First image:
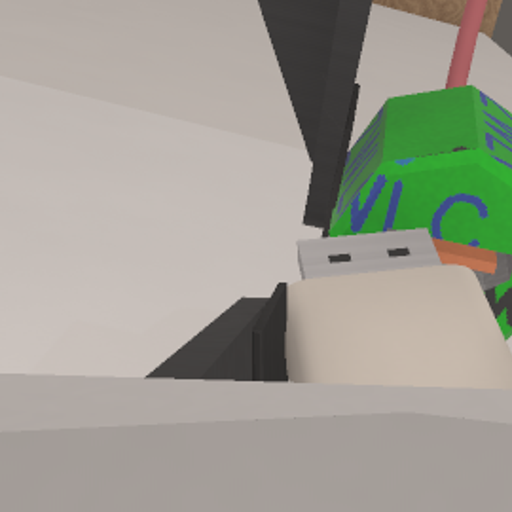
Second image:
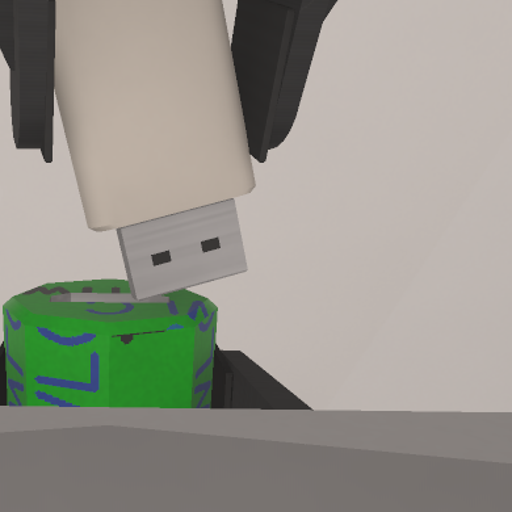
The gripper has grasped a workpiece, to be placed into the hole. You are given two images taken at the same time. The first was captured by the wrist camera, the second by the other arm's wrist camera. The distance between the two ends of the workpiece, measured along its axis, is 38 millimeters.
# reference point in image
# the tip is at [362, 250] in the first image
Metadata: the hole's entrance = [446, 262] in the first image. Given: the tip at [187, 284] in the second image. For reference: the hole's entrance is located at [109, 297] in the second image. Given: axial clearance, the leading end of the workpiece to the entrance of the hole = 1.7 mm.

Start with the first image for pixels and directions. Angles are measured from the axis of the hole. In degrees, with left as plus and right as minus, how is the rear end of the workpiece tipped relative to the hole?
-13°
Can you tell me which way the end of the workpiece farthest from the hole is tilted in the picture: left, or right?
Right
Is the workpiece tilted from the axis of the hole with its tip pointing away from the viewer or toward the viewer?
toward
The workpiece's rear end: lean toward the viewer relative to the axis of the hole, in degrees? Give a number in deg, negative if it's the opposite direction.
-6
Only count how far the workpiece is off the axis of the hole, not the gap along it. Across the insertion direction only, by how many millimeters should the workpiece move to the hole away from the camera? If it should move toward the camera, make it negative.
+2.0 mm
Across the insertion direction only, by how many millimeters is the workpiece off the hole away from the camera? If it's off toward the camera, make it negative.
-2.0 mm
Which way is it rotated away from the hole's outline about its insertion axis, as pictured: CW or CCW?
CCW
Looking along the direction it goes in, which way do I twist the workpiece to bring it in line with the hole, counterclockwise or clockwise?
Twist it 12° clockwise.
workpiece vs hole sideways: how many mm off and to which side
9.3 mm, left
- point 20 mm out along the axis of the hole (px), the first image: [450, 367]
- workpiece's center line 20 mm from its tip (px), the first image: [399, 371]
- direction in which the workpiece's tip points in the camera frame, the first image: [-0.18, -0.61, 0.77]
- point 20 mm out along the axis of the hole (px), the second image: [111, 126]
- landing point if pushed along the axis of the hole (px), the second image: [187, 298]
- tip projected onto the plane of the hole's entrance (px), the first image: [363, 242]
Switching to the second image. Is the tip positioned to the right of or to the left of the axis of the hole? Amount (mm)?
right, 9.5 mm
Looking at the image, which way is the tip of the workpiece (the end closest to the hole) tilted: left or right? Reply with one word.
right
